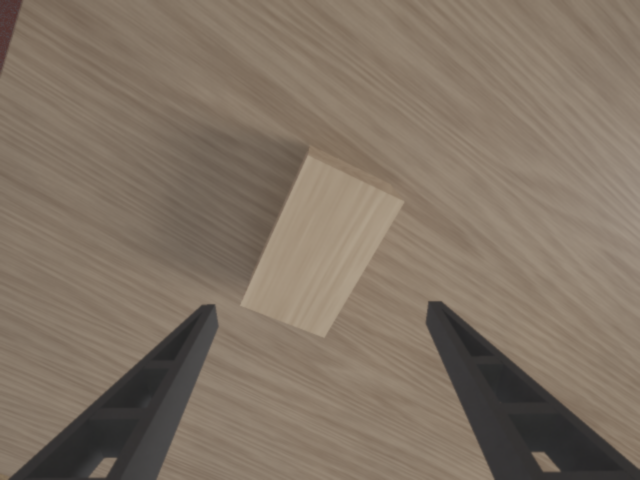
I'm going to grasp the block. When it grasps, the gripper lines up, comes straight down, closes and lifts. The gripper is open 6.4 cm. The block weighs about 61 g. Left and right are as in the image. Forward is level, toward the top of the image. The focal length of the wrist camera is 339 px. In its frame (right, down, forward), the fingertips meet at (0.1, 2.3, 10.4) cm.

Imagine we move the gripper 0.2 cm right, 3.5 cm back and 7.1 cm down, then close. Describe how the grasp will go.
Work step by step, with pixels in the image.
Open fingertips: (264, 291) and (383, 289)
Their height above the table: 0.7 cm
Way in: a finger hits the block at (256, 311).
Answer: A finger hits the block on the way in.
